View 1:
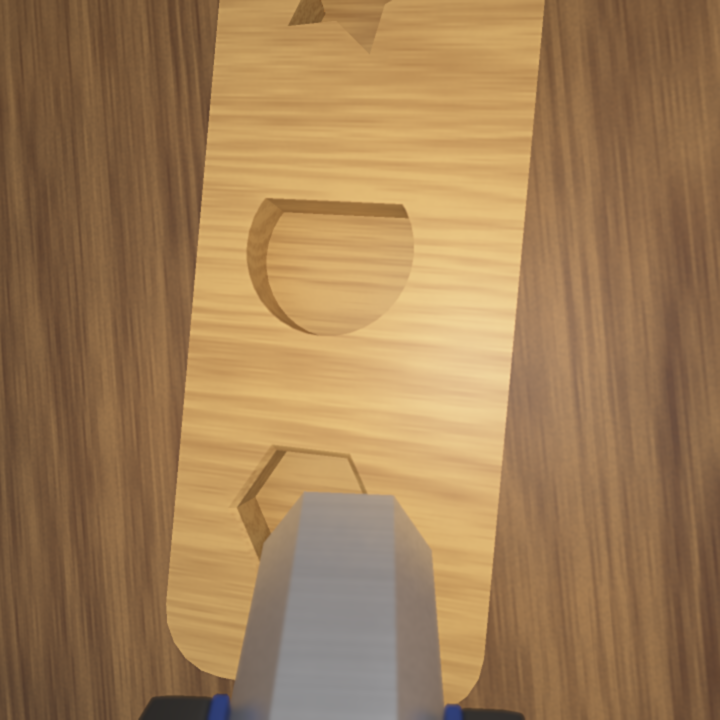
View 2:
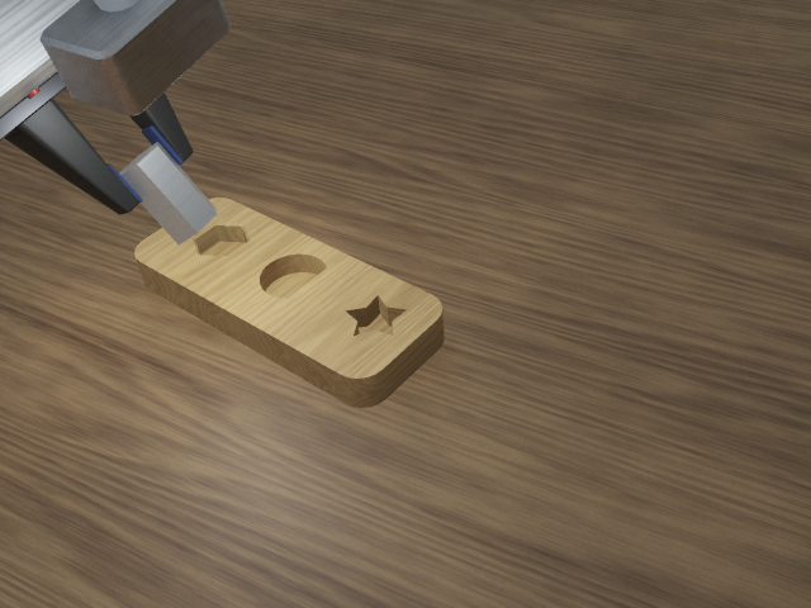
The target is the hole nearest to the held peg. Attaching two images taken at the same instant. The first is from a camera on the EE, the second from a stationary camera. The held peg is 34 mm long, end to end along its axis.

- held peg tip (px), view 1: (347, 546)
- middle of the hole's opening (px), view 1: (304, 518)
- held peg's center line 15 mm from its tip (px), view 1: (340, 652)
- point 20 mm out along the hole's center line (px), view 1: (258, 557)
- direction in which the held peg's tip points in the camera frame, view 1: [0.03, -0.54, 0.84]
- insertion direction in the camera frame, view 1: [0.18, 0.01, 0.98]
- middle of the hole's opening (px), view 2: (220, 238)
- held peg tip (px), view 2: (197, 226)
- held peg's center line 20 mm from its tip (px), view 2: (163, 187)
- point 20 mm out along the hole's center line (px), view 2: (210, 198)
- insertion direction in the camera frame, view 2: [0.08, 0.74, 0.66]
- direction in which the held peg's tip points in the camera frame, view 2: [0.58, 0.72, 0.38]
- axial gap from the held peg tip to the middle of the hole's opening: 12.6 mm
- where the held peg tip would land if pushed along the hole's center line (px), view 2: (204, 251)
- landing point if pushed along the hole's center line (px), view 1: (365, 523)
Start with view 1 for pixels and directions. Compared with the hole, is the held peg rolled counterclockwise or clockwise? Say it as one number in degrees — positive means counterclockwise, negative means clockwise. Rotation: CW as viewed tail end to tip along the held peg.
0
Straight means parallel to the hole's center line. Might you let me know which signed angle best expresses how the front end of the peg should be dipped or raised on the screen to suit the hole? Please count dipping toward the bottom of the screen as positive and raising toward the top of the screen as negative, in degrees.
+33°
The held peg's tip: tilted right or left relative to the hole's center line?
left
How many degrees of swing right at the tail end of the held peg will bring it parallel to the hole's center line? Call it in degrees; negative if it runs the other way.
-7
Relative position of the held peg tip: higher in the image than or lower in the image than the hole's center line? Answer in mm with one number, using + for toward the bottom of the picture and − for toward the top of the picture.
0.3
